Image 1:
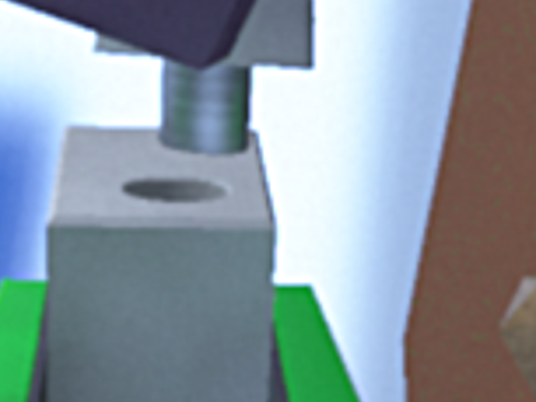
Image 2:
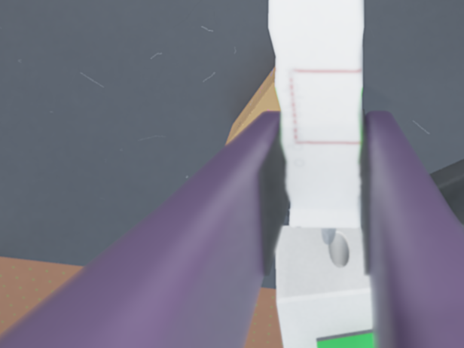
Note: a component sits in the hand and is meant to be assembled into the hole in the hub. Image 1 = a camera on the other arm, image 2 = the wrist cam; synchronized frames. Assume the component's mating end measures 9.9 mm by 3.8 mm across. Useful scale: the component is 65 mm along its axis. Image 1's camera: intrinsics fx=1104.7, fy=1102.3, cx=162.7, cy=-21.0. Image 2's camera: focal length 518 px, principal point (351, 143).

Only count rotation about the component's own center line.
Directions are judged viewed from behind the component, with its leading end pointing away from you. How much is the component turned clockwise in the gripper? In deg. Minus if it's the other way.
1.0
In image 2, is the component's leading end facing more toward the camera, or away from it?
away
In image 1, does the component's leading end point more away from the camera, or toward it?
away
